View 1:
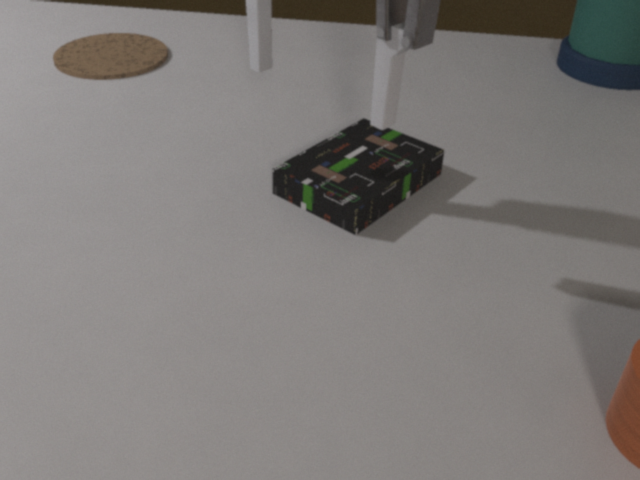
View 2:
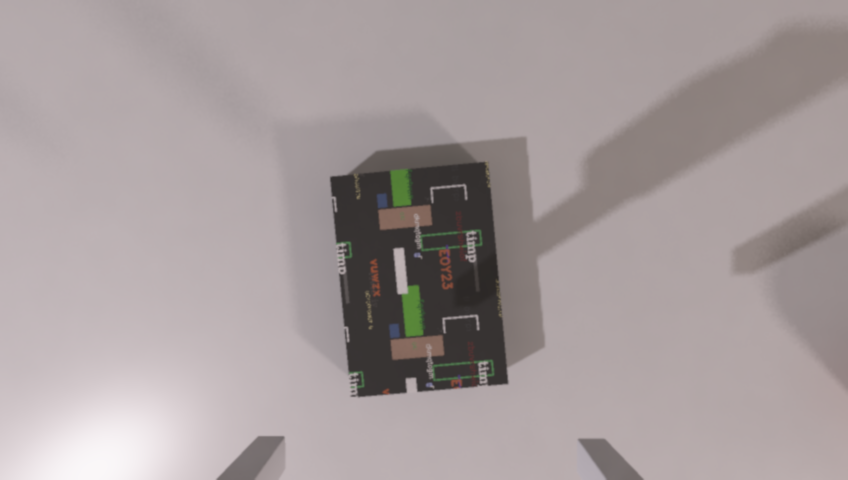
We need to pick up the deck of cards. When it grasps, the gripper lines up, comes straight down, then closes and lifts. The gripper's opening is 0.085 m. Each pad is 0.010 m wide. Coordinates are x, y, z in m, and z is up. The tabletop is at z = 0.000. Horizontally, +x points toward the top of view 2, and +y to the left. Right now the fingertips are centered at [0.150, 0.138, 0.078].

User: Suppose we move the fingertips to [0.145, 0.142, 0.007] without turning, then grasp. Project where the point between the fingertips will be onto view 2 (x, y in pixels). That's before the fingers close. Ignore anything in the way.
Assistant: [423, 390]

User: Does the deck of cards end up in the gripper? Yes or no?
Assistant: No

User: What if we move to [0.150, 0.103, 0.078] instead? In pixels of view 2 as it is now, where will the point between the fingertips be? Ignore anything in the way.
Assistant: [552, 455]

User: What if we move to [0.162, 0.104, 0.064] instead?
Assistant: [538, 399]

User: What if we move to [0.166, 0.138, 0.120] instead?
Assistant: [430, 474]

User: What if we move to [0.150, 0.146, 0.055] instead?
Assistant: [408, 422]

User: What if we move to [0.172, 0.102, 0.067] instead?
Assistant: [546, 368]

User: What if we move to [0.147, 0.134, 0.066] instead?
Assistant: [445, 445]
